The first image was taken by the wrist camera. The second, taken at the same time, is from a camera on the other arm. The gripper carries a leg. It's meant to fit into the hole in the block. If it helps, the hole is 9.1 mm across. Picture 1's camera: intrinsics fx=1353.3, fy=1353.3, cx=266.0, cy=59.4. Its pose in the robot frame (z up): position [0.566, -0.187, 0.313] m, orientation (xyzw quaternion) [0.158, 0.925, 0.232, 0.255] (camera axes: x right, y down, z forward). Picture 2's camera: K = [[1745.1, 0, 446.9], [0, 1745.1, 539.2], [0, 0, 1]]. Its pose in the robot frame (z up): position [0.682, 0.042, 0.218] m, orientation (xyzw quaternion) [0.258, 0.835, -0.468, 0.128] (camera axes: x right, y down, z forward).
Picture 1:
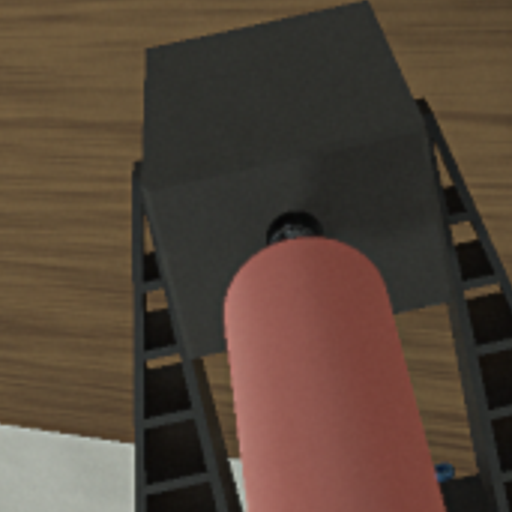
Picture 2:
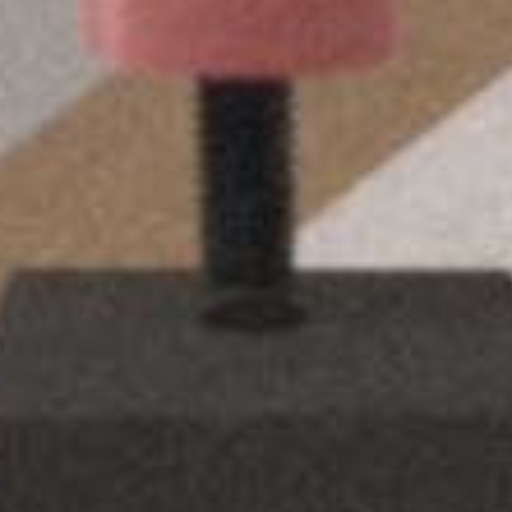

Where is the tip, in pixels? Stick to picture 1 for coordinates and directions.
x=294, y=246
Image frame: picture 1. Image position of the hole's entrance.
x=295, y=236
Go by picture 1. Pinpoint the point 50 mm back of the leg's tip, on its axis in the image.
x=333, y=449
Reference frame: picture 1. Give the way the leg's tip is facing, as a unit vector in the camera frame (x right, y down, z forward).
[-0.07, -0.35, 0.93]
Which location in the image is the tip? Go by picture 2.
x=248, y=286
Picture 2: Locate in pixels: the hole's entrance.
x=254, y=316
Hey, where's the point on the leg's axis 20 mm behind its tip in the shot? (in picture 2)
x=242, y=26
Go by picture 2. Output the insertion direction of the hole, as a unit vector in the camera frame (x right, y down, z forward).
[-0.03, 0.90, 0.44]
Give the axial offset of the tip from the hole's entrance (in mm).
2.6 mm
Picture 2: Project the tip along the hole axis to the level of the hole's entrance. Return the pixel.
x=248, y=317
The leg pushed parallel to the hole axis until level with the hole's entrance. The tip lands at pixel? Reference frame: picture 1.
x=292, y=239
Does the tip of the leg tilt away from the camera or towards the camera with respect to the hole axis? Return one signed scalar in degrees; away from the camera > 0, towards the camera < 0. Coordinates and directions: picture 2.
0
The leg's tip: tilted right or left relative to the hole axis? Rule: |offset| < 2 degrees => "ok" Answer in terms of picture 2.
ok
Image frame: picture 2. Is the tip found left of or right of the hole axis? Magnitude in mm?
Left, 0.4 mm
